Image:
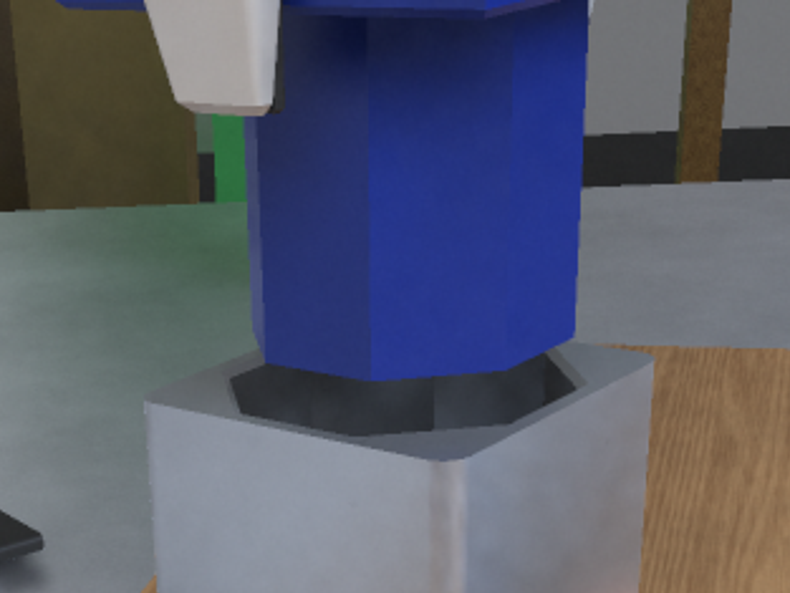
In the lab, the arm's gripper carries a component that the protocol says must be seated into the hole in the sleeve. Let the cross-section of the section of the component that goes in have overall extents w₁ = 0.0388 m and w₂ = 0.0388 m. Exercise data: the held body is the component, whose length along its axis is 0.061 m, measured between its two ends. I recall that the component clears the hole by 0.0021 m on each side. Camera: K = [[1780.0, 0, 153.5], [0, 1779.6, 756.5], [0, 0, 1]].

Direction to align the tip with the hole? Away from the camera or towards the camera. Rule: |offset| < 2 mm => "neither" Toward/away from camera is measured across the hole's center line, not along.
neither

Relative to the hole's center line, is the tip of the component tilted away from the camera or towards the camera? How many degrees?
0°

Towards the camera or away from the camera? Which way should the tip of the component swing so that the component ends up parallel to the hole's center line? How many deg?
0°

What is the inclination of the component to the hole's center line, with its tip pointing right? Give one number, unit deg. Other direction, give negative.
0

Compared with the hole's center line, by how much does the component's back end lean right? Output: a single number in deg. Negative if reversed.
0
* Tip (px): (408, 333)
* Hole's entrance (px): (398, 377)
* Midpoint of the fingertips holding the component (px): (399, 69)
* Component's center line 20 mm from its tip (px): (408, 172)
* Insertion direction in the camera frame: [0.07, 0.88, 0.48]
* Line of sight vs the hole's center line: 73°
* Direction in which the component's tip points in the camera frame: [0.07, 0.88, 0.48]
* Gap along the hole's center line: 6.0 mm
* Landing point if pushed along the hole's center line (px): (408, 378)
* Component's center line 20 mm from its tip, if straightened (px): (408, 172)
